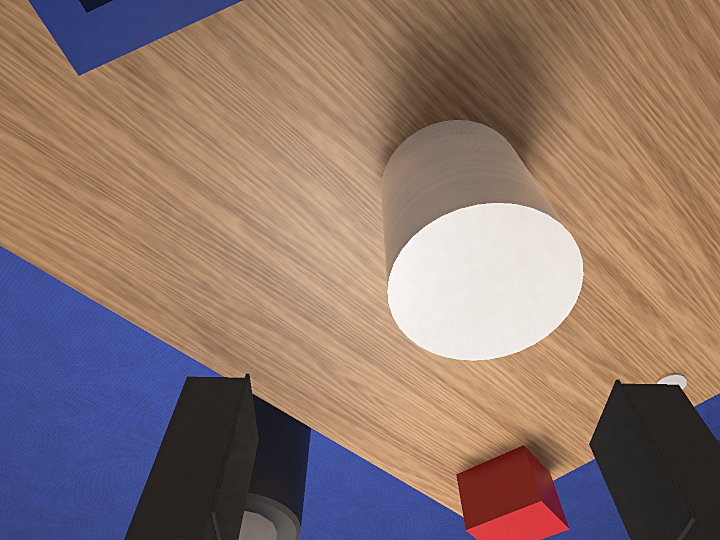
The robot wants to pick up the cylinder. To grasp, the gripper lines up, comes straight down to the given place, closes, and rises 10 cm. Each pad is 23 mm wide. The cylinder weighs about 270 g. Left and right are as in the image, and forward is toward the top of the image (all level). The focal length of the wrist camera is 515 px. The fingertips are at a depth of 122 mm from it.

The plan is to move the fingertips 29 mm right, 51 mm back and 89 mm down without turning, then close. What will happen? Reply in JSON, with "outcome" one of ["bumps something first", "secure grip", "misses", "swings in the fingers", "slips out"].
{"outcome": "slips out"}

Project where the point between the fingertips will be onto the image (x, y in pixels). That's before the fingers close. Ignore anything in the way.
(464, 329)

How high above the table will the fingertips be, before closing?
57 mm

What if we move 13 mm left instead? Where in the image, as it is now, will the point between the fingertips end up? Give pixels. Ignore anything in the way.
(372, 411)

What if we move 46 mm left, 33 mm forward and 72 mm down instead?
(267, 159)
